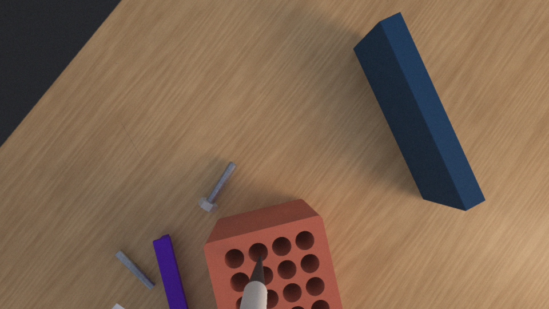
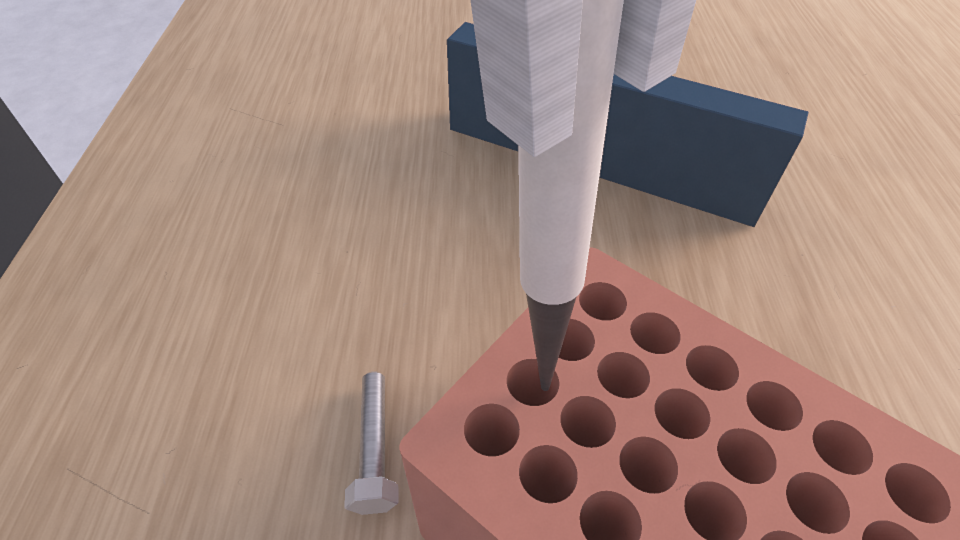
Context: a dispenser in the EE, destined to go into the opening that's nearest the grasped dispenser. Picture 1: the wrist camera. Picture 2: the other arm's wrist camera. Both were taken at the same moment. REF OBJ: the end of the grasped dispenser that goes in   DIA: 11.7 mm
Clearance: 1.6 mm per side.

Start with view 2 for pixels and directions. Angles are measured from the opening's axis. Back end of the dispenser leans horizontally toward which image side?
Left

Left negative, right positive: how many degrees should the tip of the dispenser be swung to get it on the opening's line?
-3°

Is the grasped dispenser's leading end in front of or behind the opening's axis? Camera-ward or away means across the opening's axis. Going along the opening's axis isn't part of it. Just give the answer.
in front

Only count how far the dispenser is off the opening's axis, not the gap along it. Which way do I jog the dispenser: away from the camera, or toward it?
away

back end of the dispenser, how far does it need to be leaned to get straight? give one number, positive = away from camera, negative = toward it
+3°

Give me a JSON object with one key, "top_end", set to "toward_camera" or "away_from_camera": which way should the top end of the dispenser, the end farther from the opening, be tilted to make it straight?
{"top_end": "away_from_camera"}

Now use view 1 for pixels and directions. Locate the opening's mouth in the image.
(258, 252)

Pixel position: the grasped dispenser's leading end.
(260, 257)

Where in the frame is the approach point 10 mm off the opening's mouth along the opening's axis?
(258, 257)

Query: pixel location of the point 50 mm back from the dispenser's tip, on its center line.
(255, 290)

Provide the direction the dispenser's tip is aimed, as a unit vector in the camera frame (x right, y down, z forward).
[0.00, 0.00, 1.00]

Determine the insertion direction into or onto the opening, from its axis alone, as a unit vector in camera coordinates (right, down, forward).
[-0.08, -0.01, 1.00]

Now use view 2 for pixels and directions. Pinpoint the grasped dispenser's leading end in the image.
(545, 387)

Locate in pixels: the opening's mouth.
(532, 381)

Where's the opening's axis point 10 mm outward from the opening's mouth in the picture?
(535, 363)

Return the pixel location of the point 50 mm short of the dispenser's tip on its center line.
(551, 283)

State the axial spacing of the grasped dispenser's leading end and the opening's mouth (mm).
0.2 mm

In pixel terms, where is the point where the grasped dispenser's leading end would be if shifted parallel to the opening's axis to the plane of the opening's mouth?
(545, 387)

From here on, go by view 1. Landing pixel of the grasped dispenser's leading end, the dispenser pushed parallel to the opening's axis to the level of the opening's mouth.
(260, 257)

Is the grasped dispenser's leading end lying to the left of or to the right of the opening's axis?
right
